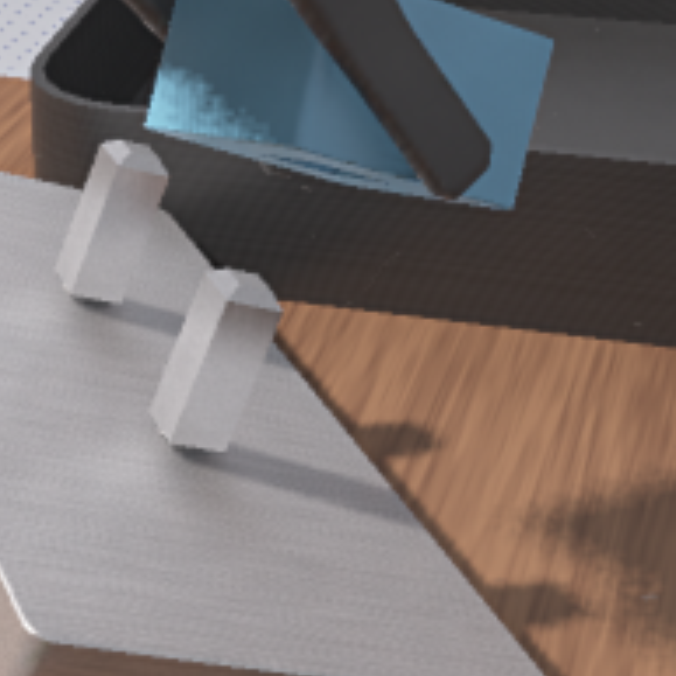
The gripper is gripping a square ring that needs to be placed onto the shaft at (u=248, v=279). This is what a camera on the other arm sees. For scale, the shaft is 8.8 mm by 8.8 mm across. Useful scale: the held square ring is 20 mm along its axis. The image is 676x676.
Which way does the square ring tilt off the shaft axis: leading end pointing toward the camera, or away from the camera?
toward
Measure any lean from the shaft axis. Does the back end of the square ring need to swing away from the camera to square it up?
No
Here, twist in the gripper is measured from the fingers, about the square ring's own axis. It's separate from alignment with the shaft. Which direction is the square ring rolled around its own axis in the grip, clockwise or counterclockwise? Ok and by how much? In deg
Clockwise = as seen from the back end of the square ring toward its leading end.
counterclockwise, 6 degrees
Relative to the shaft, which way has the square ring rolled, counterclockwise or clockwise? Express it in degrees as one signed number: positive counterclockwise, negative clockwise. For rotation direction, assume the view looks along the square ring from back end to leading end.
6
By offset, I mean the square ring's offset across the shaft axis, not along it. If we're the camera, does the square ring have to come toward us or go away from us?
away from us
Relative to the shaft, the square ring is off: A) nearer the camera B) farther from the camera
A
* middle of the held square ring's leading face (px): [324, 168]
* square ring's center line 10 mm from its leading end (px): [344, 84]
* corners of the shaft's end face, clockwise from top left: [227, 268], [257, 275], [270, 290], [239, 283]
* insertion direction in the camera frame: [-0.33, 0.88, 0.34]
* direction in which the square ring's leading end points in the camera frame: [-0.23, 0.97, 0.03]
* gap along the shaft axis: 0.028 m
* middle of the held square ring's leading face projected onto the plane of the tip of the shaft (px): [236, 379]
